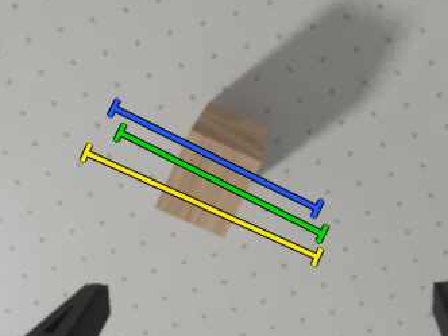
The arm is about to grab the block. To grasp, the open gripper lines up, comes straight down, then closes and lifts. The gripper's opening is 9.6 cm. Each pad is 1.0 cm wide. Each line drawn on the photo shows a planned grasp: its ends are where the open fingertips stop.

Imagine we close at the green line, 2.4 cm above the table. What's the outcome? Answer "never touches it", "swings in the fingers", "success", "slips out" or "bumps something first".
success
